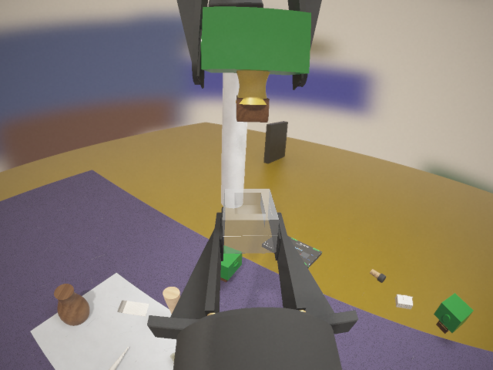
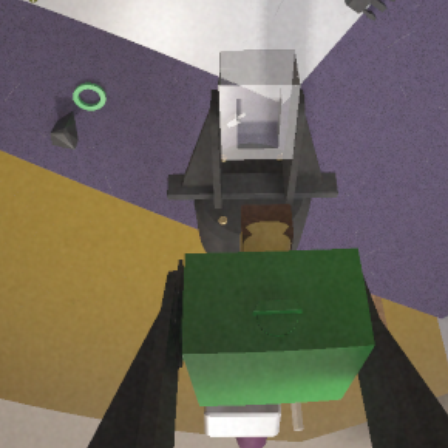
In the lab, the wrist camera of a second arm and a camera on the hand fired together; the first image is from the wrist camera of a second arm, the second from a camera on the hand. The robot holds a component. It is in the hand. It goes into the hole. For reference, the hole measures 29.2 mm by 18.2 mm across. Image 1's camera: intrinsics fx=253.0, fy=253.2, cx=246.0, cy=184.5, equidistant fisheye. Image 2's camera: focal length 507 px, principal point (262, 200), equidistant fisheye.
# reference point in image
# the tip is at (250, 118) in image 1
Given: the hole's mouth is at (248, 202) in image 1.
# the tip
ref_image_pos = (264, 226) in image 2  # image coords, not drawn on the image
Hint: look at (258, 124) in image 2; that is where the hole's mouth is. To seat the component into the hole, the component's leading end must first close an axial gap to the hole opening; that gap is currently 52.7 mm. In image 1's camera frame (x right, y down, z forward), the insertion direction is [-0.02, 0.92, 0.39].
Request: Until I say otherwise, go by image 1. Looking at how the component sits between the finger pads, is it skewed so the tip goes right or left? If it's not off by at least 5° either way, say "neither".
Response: neither
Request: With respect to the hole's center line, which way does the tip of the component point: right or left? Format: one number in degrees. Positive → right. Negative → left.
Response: -1
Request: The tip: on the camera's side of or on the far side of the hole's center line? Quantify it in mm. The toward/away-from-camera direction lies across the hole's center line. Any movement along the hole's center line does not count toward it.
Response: far side, 0.8 mm
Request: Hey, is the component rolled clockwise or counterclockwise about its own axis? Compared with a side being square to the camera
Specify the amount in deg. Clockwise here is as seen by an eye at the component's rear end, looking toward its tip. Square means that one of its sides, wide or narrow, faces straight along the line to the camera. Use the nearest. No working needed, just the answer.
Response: counterclockwise, 4°
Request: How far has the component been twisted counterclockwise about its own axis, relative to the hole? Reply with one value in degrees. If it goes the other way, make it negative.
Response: 0
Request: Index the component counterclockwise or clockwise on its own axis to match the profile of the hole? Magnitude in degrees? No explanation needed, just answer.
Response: 0°
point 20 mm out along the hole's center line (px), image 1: (249, 172)
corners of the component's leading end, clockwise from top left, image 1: (236, 115), (262, 115), (267, 122), (237, 121)
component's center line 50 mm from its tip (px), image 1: (253, 31)
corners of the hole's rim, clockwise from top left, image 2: (236, 98), (281, 98), (278, 148), (237, 149)
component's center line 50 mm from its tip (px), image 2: (273, 362)
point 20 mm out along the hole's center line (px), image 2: (260, 159)
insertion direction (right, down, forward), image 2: [-0.04, -0.79, 0.61]
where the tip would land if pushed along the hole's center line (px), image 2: (258, 123)
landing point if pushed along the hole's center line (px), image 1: (248, 202)
